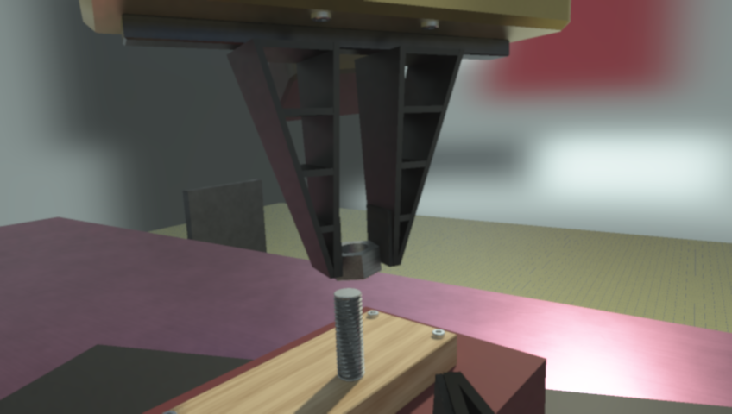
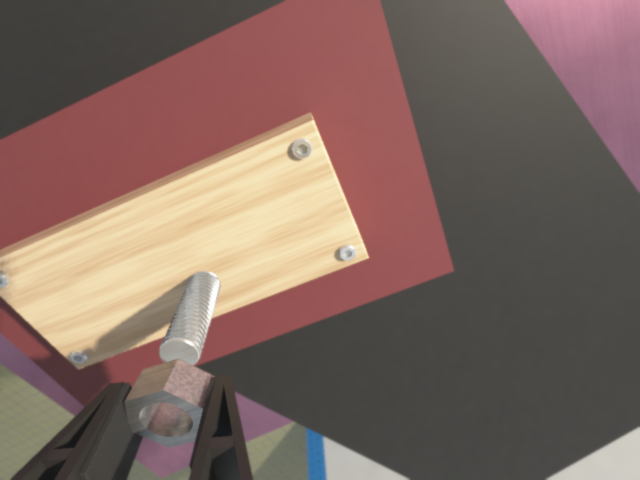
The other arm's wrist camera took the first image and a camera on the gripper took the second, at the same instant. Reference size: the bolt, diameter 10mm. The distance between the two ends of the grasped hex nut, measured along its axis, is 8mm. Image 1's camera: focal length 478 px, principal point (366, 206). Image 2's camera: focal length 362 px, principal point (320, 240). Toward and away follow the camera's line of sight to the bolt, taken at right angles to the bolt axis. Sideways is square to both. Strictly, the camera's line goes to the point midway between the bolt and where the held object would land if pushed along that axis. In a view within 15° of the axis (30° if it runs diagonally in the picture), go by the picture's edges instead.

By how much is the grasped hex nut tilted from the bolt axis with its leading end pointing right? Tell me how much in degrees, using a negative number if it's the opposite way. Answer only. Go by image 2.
5
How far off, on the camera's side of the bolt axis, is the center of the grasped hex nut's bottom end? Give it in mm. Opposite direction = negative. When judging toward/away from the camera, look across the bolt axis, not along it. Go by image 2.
-1
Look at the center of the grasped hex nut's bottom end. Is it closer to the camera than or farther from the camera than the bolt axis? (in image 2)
farther
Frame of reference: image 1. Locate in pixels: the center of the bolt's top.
(347, 292)
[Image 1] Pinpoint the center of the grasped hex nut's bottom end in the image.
(354, 271)
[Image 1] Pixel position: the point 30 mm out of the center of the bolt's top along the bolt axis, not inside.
(343, 206)
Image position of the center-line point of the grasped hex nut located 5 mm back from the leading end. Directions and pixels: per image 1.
(353, 258)
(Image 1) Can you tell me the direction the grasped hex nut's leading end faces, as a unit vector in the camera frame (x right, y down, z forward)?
[0.11, 0.97, 0.21]
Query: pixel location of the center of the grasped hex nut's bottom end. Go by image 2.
(181, 386)
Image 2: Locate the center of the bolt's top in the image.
(179, 354)
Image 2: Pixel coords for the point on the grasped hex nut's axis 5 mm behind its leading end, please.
(172, 405)
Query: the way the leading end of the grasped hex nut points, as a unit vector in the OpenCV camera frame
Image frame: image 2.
[0.02, -0.46, 0.89]
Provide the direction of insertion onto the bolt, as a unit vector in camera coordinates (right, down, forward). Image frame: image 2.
[-0.07, -0.46, 0.88]
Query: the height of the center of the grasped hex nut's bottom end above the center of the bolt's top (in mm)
8
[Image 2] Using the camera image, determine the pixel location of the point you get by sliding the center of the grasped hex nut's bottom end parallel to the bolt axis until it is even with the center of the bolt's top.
(189, 361)
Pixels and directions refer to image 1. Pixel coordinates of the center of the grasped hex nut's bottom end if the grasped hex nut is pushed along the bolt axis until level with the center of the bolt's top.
(355, 293)
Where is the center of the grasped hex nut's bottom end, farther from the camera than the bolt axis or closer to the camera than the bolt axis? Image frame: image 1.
closer
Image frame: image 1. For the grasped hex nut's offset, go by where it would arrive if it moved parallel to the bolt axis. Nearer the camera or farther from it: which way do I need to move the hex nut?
Farther from it.
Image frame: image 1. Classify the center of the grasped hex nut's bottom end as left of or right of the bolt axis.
right
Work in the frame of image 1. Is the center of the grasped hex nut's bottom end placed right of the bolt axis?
yes
